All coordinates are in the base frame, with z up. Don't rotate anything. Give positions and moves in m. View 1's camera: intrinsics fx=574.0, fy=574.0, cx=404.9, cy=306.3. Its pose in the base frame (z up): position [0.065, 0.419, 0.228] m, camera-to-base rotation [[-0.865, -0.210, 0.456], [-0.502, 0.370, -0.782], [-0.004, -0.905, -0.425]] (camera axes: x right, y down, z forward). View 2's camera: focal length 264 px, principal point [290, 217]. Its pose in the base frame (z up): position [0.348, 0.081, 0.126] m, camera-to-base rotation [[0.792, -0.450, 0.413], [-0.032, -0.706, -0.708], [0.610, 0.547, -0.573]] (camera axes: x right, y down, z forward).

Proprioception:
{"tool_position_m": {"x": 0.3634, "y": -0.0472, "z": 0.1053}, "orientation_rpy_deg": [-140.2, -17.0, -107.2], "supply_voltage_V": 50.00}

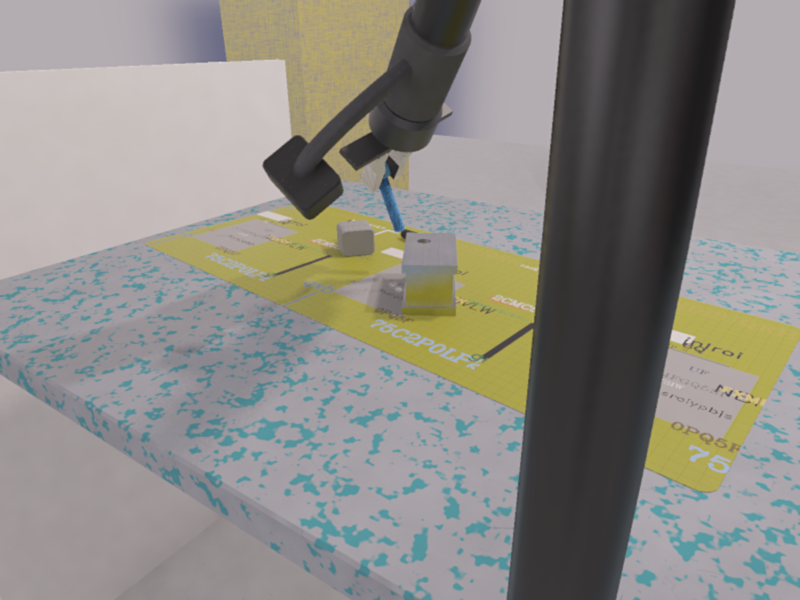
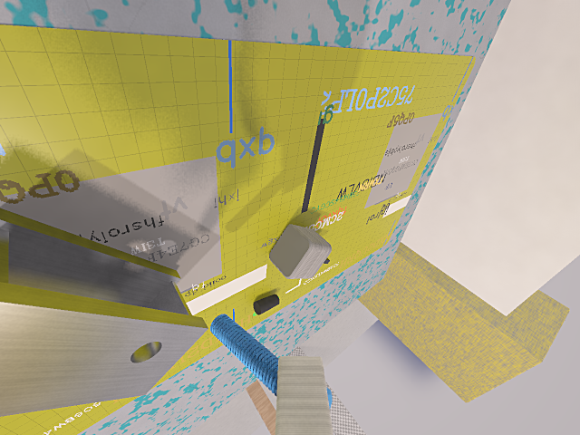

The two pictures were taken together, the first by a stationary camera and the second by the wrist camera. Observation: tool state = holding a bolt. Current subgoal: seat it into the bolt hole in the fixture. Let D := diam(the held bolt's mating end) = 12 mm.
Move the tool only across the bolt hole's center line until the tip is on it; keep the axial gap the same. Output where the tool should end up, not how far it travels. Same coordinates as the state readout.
{"x": 0.3298, "y": -0.0362, "z": 0.1053}
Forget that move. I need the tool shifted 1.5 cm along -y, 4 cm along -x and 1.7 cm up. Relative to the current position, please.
{"x": -0.0400, "y": -0.0150, "z": 0.0170}
